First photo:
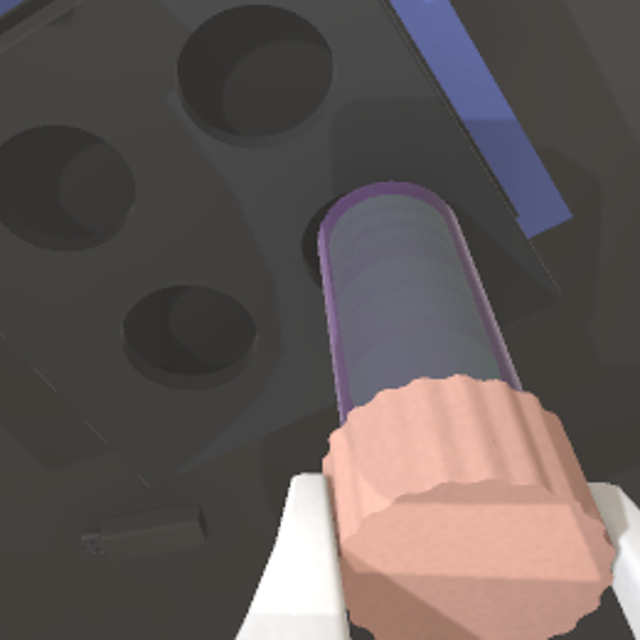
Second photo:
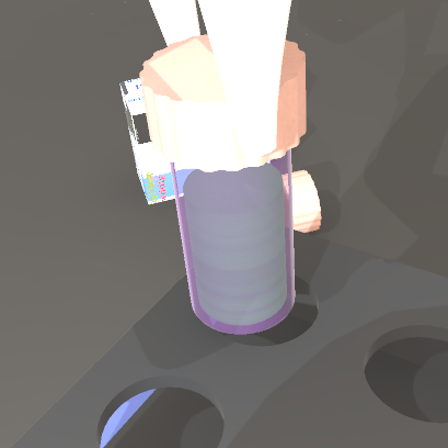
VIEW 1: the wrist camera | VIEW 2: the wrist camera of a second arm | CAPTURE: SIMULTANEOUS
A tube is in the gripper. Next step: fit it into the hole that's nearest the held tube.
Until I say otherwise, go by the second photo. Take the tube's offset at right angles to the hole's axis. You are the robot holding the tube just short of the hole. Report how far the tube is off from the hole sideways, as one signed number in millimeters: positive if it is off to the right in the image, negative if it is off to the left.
-3.6 mm
